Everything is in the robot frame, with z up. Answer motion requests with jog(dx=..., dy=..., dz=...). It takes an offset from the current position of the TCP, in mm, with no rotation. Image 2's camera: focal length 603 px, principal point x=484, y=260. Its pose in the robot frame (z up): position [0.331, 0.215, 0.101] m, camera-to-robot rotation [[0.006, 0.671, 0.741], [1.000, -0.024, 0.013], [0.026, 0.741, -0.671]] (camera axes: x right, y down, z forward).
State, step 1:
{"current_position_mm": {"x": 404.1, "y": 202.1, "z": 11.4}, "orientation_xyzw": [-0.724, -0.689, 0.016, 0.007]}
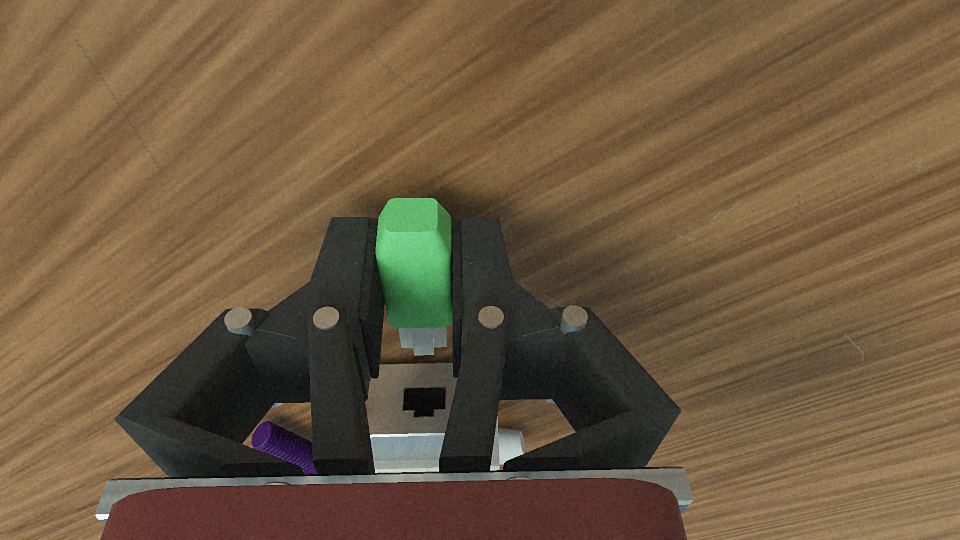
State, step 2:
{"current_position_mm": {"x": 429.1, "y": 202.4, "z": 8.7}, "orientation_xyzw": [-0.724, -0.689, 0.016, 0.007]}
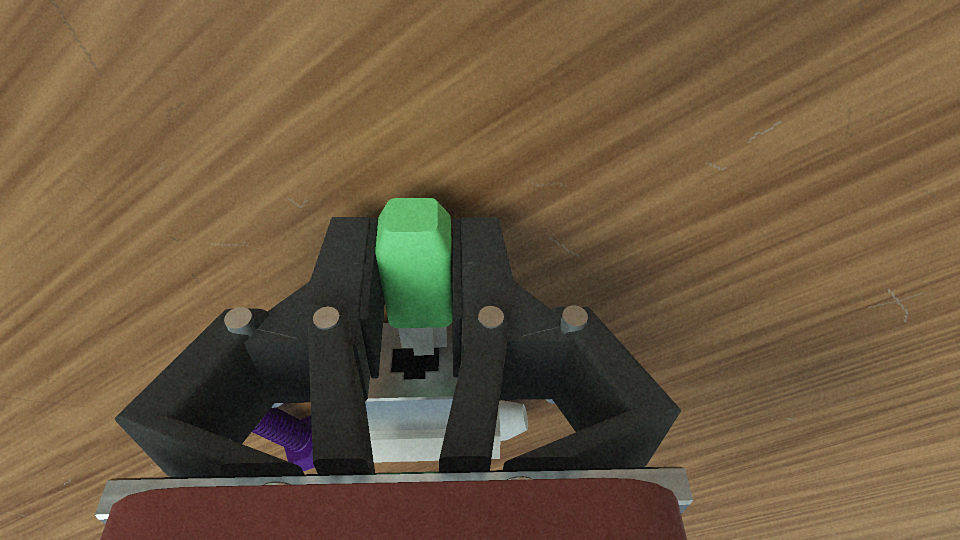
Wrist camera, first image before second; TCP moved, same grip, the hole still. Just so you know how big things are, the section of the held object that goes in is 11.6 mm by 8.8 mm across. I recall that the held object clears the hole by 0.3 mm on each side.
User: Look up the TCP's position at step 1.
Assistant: {"x": 404.1, "y": 202.1, "z": 11.4}
